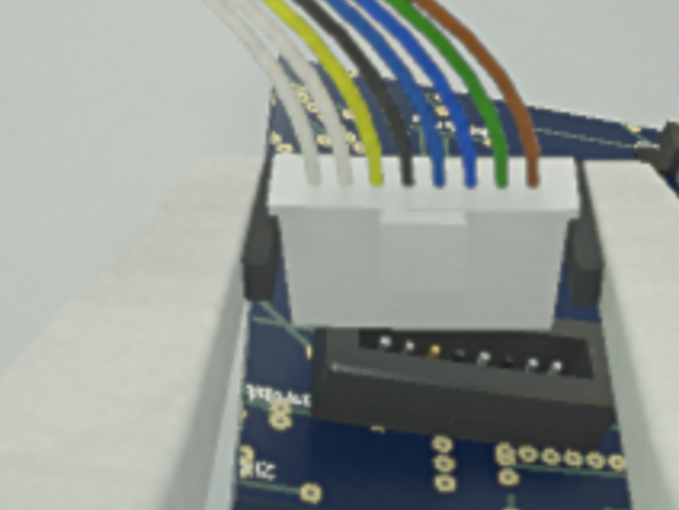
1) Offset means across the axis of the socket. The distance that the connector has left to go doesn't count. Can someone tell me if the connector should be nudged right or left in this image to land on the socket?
It should be nudged right.
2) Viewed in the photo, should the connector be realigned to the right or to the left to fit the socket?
Right
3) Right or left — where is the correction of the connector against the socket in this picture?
Right
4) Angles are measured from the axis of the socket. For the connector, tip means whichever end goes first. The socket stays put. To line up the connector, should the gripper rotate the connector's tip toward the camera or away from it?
Rotate the tip 13.2° toward the camera.
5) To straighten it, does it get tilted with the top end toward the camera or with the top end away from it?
Top away
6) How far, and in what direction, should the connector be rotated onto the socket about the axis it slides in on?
1.8 degrees counterclockwise
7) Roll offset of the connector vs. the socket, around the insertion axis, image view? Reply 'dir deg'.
cw 1.8
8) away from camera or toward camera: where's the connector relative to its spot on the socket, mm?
toward camera, 4.4 mm
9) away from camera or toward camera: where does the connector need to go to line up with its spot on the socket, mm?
away from camera, 4.4 mm
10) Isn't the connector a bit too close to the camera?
Yes
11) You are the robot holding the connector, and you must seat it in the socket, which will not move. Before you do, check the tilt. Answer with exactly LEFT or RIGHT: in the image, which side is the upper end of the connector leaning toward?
LEFT
